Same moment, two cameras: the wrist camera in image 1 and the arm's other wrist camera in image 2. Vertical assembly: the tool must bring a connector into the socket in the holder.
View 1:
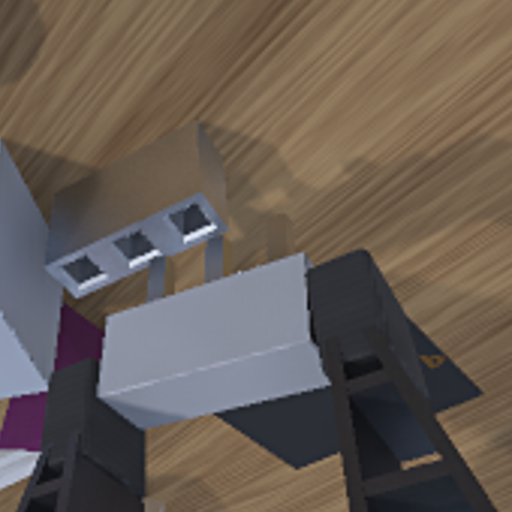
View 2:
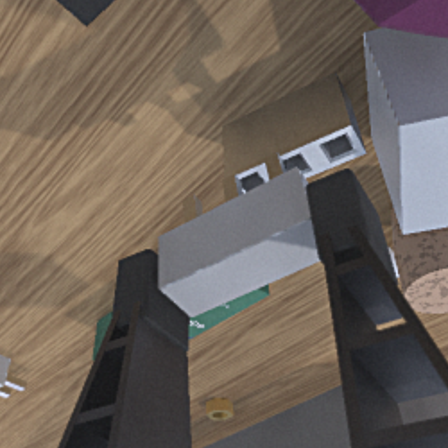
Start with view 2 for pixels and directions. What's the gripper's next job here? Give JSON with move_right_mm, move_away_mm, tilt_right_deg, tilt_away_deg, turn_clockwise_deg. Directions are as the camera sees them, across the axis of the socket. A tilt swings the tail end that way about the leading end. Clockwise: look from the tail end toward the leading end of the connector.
{"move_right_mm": 15.8, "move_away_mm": -0.6, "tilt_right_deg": -5, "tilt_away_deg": 5, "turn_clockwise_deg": 0}
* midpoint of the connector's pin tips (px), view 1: [219, 242]
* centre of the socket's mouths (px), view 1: [134, 249]
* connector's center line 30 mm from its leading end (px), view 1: [216, 387]
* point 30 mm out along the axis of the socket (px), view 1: [130, 380]
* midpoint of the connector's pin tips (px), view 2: [231, 181]
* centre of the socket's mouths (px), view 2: [293, 167]
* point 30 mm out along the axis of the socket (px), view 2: [309, 263]
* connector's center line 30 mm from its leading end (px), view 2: [247, 270]
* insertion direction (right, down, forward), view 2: [0.00, -0.73, 0.68]
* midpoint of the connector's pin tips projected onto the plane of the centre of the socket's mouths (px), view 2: [231, 176]
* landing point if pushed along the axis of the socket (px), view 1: [218, 236]
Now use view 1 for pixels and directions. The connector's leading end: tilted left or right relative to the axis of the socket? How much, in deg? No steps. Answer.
right, 4°
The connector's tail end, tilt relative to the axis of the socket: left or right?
left
